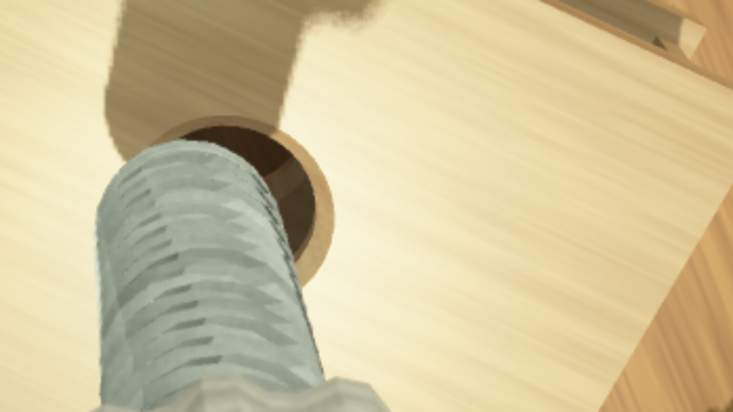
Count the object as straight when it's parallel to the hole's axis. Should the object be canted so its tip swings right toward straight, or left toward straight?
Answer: Right
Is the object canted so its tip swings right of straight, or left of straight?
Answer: Left
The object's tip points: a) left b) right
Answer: a
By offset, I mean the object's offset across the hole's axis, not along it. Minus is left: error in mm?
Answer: -4 mm
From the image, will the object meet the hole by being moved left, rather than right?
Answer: No
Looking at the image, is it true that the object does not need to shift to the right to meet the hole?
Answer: No
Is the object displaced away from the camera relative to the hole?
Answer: No
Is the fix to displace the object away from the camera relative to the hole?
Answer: Yes
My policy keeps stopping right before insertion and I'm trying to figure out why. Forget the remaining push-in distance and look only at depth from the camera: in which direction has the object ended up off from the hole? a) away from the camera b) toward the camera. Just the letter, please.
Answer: b
